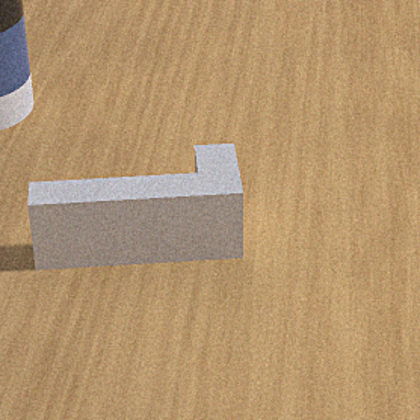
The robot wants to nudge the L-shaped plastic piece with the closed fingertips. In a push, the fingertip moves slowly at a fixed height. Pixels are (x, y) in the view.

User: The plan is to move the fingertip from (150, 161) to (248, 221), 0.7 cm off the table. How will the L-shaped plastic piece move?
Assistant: It slides, and turns clockwise by about 45° (seen from above).

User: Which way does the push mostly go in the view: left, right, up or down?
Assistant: right
